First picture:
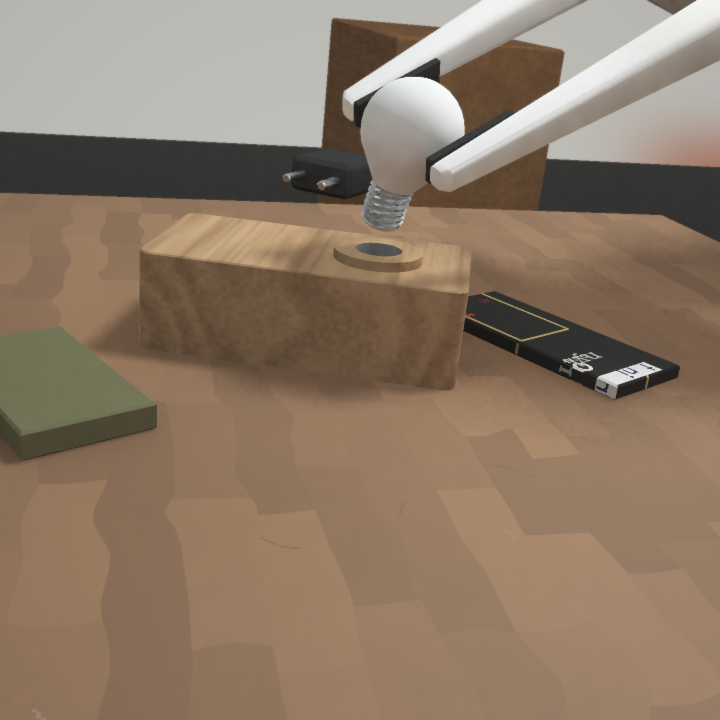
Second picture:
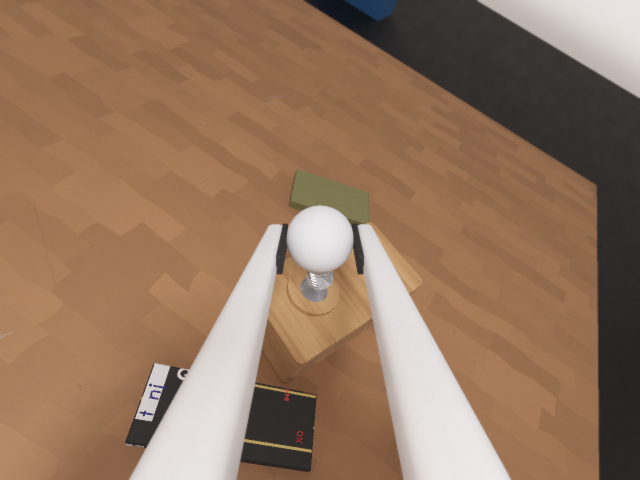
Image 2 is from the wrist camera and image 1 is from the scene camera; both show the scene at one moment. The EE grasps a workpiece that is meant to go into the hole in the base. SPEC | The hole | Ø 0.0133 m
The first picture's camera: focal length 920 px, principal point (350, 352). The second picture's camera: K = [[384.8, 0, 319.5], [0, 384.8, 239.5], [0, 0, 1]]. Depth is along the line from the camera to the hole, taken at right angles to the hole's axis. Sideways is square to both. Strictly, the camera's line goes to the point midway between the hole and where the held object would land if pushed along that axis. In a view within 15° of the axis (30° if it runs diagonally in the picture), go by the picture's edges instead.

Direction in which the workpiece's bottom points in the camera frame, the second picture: [0.00, 0.66, 0.75]
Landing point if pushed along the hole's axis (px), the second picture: (314, 288)
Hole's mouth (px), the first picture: (378, 249)
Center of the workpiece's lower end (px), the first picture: (380, 220)
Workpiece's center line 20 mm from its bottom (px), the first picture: (403, 156)
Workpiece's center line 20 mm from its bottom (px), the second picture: (320, 251)
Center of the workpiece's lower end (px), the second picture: (320, 279)
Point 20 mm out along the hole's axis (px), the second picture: (328, 266)
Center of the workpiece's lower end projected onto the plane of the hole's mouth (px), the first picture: (377, 249)
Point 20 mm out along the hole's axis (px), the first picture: (386, 177)
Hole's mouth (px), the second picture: (314, 289)
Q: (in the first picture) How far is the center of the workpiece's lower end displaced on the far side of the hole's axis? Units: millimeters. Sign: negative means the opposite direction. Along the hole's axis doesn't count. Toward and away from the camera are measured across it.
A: -0.3
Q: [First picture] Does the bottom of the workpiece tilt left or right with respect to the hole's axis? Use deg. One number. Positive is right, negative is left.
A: -12
